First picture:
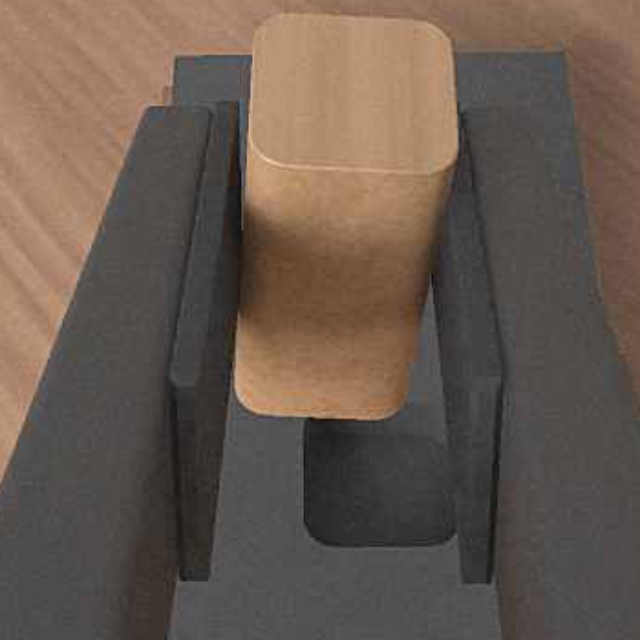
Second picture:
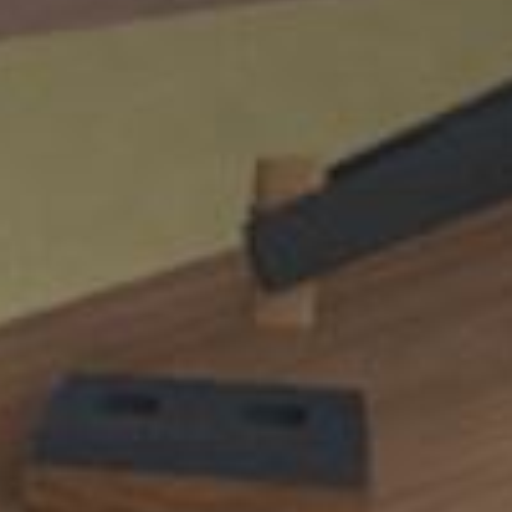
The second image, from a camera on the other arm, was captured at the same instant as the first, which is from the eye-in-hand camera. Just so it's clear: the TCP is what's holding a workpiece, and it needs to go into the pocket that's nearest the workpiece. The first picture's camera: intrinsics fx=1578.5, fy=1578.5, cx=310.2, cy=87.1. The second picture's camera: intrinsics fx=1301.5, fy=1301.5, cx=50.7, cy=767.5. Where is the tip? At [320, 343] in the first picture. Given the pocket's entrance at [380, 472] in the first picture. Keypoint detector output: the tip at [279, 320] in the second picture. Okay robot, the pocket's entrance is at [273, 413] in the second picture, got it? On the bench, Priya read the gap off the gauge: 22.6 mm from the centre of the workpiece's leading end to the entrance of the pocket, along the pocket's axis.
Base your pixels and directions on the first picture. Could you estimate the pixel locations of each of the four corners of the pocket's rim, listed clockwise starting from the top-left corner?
[302, 403], [453, 401], [463, 546], [302, 547]

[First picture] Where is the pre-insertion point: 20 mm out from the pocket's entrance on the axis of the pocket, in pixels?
[386, 367]

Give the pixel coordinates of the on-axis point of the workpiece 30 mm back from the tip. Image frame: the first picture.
[350, 113]

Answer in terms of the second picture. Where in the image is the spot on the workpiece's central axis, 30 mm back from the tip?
[290, 170]

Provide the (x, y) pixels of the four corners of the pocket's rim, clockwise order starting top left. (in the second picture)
[243, 401], [306, 405], [305, 426], [239, 422]

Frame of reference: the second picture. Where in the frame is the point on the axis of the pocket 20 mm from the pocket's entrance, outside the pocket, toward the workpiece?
[282, 326]

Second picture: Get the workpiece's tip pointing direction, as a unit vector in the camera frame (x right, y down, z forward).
[0.01, 0.87, 0.49]

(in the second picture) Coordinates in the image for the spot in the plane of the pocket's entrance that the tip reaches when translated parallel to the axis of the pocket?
[269, 421]

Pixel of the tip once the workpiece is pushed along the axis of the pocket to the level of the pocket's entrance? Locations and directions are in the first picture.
[322, 464]

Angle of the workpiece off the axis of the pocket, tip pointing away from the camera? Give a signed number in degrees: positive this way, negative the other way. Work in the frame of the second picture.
-4

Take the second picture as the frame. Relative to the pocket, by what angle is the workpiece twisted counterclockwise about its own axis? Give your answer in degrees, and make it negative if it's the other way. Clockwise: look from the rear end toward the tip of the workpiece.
-1

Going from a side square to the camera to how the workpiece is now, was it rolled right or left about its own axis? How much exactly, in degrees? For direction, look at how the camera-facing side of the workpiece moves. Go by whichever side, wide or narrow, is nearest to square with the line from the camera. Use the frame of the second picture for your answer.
Can't tell exactly from this view: probably between 15° left and 22° right. I'd look again from closer, or from another side.

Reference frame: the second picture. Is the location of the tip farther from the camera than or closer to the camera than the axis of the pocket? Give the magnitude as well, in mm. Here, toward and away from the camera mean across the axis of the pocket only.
closer, 5.5 mm

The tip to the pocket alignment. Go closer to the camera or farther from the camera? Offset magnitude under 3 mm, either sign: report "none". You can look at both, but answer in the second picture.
farther

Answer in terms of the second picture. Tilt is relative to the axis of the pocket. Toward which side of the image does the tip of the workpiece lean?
Right

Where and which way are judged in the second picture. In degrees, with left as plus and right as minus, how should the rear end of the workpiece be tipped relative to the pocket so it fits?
-2°

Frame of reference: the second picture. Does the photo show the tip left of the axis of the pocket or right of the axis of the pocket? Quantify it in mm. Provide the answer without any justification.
left, 0.9 mm

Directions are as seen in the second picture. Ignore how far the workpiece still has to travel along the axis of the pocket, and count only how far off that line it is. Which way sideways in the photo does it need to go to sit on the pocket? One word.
right
